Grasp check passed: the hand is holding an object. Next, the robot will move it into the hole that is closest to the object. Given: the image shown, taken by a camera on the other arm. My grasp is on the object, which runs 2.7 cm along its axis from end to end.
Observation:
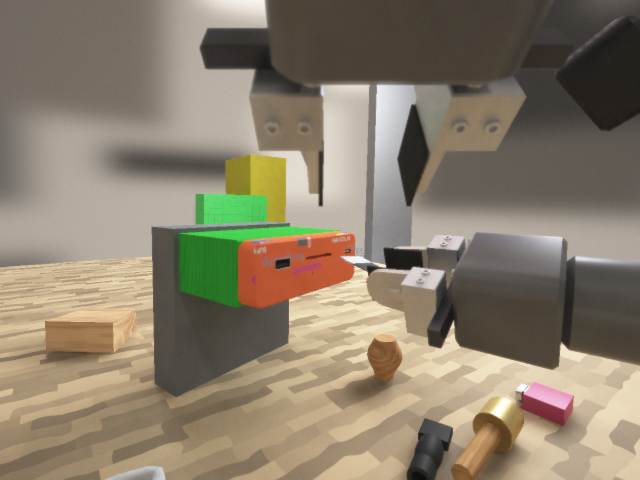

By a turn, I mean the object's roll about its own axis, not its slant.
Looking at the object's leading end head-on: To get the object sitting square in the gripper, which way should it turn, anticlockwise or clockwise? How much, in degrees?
clockwise, 27.9 degrees
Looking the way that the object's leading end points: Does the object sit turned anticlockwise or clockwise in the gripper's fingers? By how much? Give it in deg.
clockwise, 27.9 degrees
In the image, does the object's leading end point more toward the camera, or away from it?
away
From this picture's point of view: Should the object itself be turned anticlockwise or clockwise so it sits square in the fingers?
anticlockwise
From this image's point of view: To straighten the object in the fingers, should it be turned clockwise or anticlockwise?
anticlockwise
